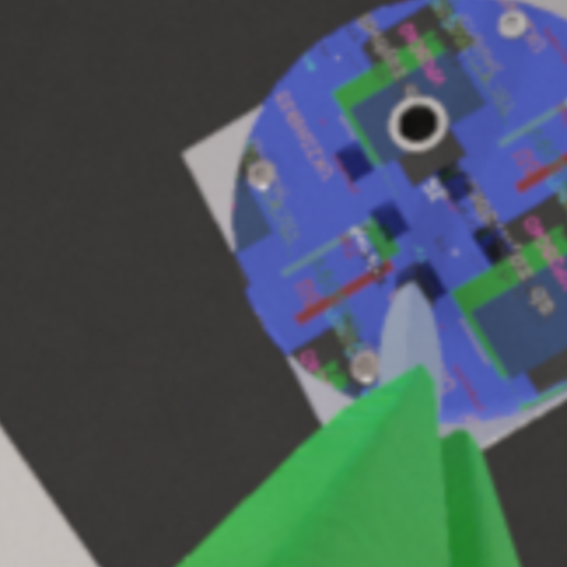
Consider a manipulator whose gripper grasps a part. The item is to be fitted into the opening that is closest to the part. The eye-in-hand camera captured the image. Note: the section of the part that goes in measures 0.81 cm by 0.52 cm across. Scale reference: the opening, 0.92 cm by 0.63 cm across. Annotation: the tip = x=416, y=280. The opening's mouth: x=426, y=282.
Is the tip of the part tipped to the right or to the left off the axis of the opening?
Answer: Left
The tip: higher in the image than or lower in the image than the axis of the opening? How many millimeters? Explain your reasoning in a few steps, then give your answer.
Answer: Tip at x=416, y=280, opening at x=426, y=282
Gap along the axis ≈ 2.6 mm
Pushed straight in, it lands at x=418, y=283
Its miss has a component of 0.3 px toward the bottom of the picture
Scale that way ≈ 4.37 px/mm
Offset = 0.3 / 4.37 = 0.1 mm
Answer: 0.1 mm lower
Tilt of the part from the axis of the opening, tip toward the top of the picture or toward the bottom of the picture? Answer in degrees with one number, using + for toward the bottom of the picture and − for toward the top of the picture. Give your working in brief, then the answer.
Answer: Tip at x=416, y=280
30 mm back along its center line: x=413, y=329
If it were straight, that would be at x=388, y=243
The difference has a component of 81.1 px toward the bottom of the picture
At about 5.07 px/mm, that's 81.1 / 5.07 = 16.0 mm
Its tail end leans asin(16.0 / 30) = 32° that way, so its tip points toward the top of the picture
Answer: -32
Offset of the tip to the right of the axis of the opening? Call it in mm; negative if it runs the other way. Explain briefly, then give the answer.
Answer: Tip at x=416, y=280, opening at x=426, y=282
Gap along the axis ≈ 2.6 mm
Pushed straight in, it lands at x=418, y=283
Its miss has a component of 7.5 px to the left
Scale that way ≈ 4.43 px/mm
Offset = 7.5 / 4.43 = 1.7 mm
Answer: -1.7
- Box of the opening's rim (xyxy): [404, 258, 448, 307]
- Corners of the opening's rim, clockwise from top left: x=404, y=273, x=428, y=258, x=448, y=292, x=423, y=307
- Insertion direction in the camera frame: [0.17, 0.28, 0.95]
